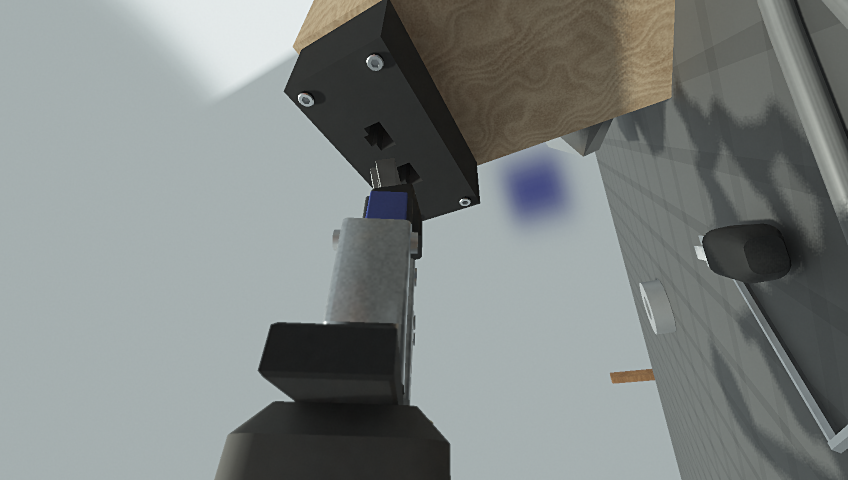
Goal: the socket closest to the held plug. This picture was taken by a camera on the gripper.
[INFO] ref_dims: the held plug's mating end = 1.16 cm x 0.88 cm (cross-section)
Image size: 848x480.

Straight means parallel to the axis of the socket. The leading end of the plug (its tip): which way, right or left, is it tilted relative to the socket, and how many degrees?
Left, 14°

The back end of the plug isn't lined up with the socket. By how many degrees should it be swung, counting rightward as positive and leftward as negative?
-14°

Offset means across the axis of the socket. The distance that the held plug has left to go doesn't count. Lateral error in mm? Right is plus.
4 mm

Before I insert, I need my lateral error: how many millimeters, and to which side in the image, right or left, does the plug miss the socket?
4 mm, right

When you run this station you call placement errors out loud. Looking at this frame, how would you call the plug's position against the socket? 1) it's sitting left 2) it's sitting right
2

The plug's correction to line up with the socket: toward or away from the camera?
Toward

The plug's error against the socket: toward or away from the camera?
Away

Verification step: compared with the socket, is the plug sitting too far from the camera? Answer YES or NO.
YES

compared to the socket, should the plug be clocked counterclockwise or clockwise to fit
counterclockwise

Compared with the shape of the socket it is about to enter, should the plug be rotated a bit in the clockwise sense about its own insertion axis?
No

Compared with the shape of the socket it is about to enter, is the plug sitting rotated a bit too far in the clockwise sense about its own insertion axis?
Yes
